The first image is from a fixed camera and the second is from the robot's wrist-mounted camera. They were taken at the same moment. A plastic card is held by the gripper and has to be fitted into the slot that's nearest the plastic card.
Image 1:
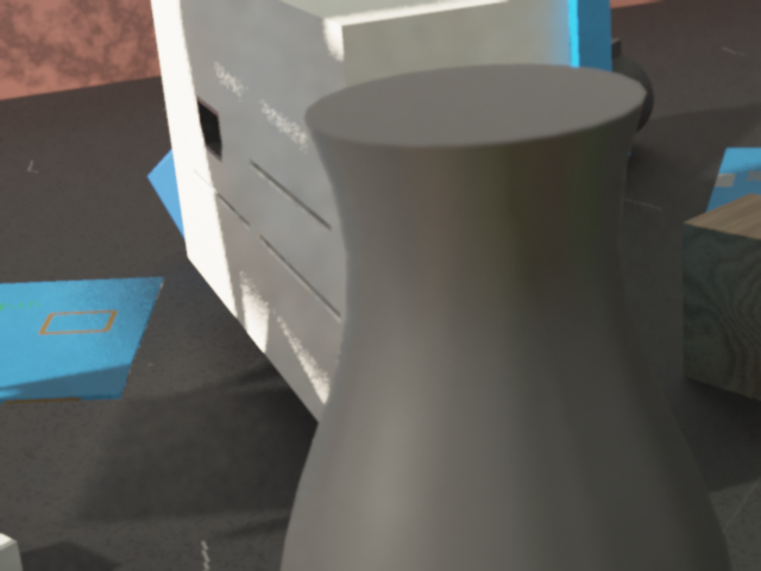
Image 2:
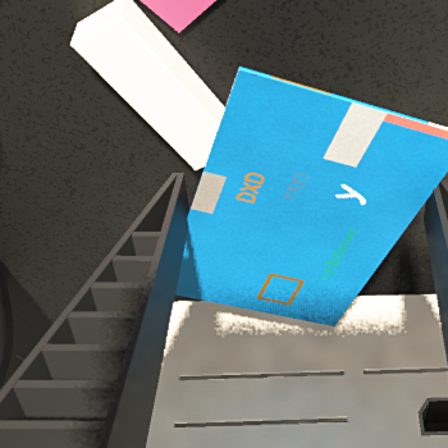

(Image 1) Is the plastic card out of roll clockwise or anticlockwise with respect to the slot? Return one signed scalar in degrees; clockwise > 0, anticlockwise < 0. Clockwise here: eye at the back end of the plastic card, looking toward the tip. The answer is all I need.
2.0

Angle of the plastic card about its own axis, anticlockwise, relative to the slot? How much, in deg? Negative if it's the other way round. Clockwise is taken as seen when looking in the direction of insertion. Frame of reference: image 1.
-2.0

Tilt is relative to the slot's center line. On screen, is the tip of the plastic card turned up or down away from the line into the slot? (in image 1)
down

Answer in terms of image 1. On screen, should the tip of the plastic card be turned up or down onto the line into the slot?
up
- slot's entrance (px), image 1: (295, 273)

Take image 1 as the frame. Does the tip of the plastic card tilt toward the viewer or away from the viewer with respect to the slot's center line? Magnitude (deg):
toward, 18.0 degrees

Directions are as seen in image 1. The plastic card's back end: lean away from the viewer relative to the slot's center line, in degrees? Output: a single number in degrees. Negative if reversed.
18.0
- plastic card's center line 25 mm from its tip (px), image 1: (13, 337)
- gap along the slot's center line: 31.2 mm
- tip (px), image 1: (144, 331)
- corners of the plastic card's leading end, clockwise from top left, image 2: (166, 290), (329, 323), (329, 326), (166, 293)
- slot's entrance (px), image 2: (262, 375)
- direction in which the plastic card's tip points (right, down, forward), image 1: [1.00, -0.04, 0.00]
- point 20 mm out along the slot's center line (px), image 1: (196, 293)
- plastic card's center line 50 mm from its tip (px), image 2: (305, 207)
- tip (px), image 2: (250, 309)
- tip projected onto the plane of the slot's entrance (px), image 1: (300, 298)
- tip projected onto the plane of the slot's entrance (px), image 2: (257, 362)
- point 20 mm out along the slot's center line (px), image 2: (258, 342)

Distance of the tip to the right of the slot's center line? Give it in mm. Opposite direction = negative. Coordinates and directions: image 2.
-1.0
